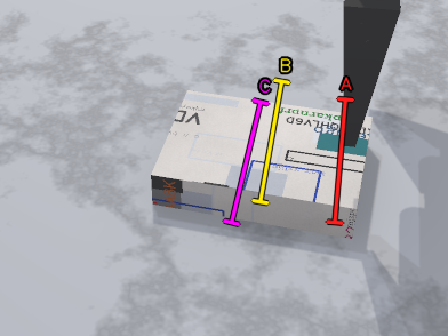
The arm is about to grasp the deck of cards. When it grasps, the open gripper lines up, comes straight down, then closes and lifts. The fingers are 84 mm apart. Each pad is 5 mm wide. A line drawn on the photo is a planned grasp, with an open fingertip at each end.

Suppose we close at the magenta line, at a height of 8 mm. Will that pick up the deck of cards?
Yes
